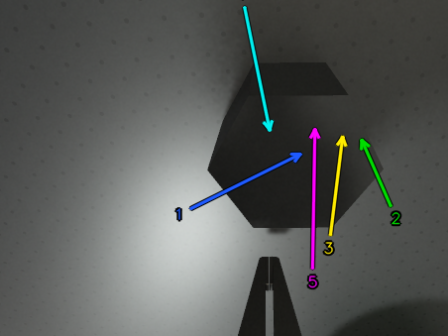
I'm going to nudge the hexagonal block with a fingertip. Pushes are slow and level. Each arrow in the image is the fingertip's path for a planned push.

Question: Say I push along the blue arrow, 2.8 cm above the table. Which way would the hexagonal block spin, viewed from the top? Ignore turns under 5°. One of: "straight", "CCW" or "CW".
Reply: straight
